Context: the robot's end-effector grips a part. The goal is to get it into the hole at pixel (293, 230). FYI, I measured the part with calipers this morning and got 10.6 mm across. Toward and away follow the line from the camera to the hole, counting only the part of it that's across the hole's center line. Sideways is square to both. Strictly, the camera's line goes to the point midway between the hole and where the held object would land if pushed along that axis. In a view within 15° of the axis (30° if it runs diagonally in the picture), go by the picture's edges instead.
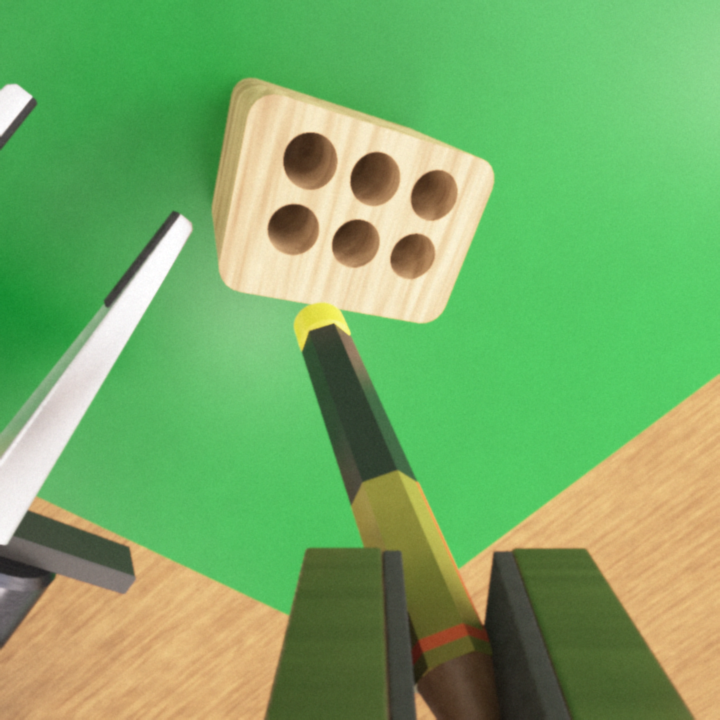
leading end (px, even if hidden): [317, 321]
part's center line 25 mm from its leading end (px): [346, 396]
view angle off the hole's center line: 19 deg
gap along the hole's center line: 27.8 mm
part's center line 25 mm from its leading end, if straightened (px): [345, 383]
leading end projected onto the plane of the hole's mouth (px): [296, 273]
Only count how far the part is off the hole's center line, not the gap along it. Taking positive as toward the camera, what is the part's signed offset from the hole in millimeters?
-10.8 mm
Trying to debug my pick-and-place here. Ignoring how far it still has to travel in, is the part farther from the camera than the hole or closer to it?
Farther
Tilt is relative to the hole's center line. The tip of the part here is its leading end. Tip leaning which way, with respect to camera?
Toward the camera.
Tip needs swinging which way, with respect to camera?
Away from the camera.
